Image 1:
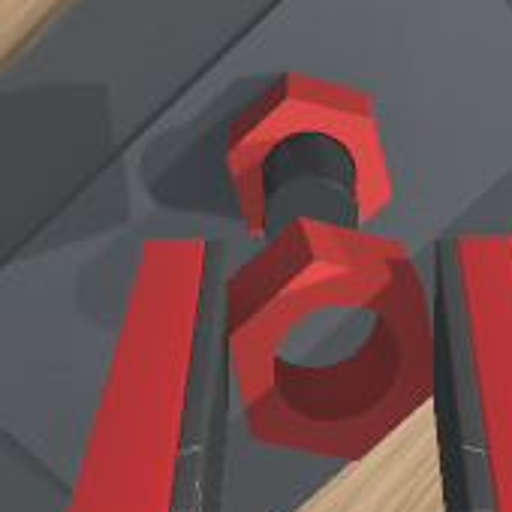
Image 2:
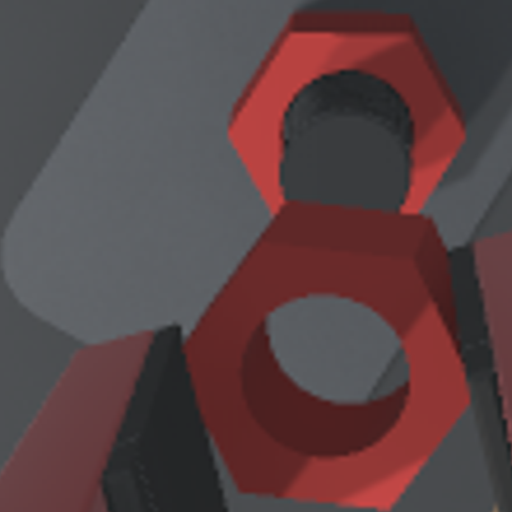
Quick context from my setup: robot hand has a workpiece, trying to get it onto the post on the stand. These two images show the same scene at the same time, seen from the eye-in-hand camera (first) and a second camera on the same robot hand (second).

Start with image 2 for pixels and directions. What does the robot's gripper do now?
Tilt the workpiece's back end 9 deg right and 2 deg to the near side, pivoting on its leading end. Move the workpiece 1 mm left and 4 mm to the near side. Then push it straight on.
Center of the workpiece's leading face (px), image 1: [318, 312]
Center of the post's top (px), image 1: [310, 222]
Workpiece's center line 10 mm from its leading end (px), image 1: [336, 361]
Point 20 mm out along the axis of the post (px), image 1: [313, 301]
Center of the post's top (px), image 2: [346, 176]
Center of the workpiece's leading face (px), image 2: [348, 326]
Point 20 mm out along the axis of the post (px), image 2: [343, 243]
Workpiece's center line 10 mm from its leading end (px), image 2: [325, 375]
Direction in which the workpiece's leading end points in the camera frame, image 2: [0.02, -0.14, 0.99]
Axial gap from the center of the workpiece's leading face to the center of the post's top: 30 mm
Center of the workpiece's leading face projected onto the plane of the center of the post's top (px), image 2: [351, 216]
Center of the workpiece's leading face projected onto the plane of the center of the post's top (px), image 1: [314, 194]
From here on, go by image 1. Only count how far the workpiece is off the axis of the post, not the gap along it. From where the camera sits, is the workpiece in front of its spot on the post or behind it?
in front
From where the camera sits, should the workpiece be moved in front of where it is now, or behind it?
behind
